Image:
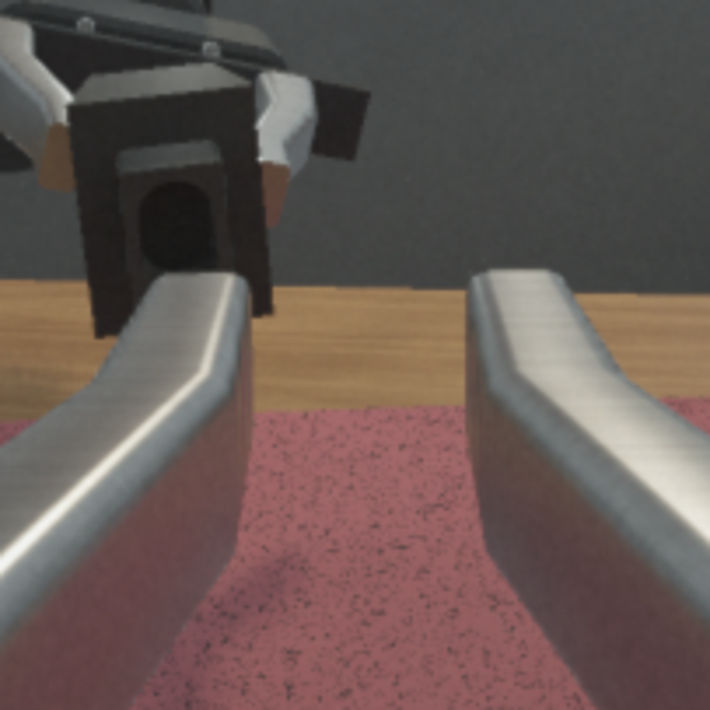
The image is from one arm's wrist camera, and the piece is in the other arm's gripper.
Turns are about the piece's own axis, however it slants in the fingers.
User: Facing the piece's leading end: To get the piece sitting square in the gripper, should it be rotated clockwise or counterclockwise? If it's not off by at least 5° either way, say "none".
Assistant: Clockwise

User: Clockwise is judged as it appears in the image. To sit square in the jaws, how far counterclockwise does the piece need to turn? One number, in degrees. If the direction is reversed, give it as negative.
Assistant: -18
